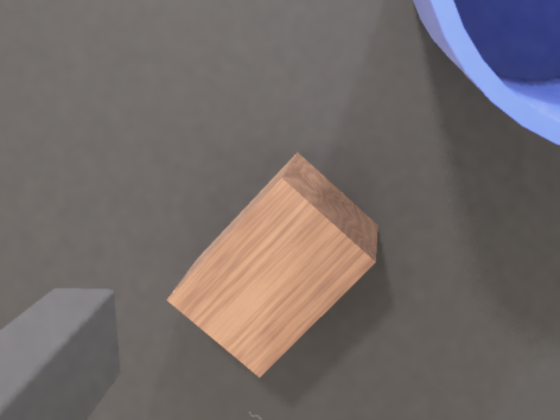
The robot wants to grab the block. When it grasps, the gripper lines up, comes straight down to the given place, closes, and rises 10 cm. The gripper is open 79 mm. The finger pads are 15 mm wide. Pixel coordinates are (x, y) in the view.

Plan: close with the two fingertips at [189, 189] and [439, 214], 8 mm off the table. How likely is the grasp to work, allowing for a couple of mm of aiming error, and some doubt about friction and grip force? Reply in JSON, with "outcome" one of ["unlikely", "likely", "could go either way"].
{"outcome": "could go either way"}
